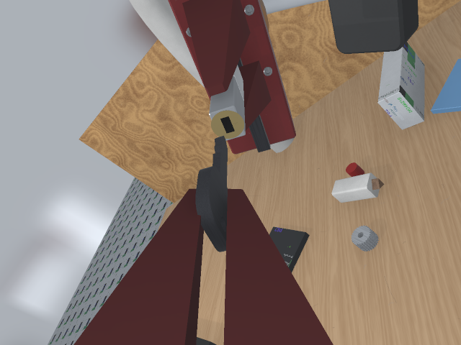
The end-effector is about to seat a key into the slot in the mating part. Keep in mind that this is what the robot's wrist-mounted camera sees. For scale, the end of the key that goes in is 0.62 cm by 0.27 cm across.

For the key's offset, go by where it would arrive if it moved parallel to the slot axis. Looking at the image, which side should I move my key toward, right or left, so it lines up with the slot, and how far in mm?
Right, 2 mm
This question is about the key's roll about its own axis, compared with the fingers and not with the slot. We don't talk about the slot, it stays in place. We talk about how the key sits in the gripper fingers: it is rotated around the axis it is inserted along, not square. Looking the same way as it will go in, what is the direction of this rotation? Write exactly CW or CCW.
CCW
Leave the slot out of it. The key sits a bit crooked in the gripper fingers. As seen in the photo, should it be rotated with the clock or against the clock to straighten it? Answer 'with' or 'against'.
with
